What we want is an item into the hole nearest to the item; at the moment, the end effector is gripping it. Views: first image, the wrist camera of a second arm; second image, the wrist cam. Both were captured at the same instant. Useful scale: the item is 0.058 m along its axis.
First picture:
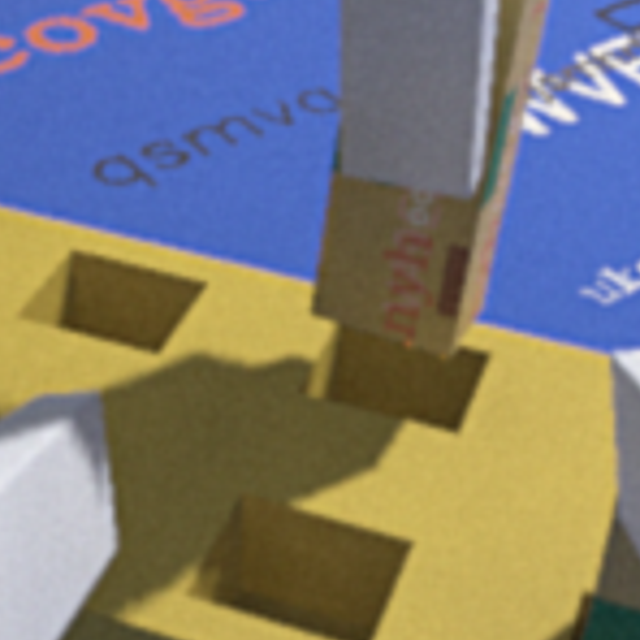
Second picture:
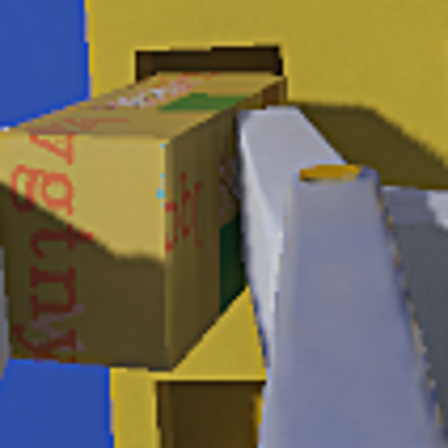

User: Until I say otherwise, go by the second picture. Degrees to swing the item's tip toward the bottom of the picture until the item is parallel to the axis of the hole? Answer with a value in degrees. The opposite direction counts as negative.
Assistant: -1.3
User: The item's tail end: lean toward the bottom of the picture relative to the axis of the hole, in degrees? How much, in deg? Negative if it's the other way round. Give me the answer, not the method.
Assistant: -1.3
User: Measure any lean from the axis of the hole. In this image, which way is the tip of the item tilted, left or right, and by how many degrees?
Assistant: Right, 10.2 degrees
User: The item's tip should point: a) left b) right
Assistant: a
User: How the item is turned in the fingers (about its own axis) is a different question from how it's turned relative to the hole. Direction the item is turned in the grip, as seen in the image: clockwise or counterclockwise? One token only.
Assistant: clockwise
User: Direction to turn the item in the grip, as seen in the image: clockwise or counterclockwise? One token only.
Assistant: counterclockwise
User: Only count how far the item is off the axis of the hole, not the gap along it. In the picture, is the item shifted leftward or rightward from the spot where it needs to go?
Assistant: It's shifted rightward.
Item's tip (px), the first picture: [396, 313]
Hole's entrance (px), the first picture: [397, 372]
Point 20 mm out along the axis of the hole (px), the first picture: [407, 266]
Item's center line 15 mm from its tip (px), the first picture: [413, 221]
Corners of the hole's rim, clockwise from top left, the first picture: [340, 315], [492, 353], [458, 435], [297, 392]
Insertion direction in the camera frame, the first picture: [-0.02, 0.78, 0.62]
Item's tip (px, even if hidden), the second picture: [224, 155]
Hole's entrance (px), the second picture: [212, 136]
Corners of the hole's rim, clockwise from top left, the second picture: [134, 51], [281, 44], [290, 221], [145, 225]
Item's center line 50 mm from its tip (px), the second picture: [108, 233]
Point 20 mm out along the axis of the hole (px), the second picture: [203, 163]
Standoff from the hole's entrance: 13 mm
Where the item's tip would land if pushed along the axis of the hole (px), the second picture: [229, 138]
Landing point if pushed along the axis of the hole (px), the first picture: [390, 381]
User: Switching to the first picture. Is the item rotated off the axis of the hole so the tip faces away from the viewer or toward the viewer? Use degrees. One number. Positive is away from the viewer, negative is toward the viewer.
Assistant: -9.3
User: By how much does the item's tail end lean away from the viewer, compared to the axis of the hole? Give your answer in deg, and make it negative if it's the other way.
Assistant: 9.3
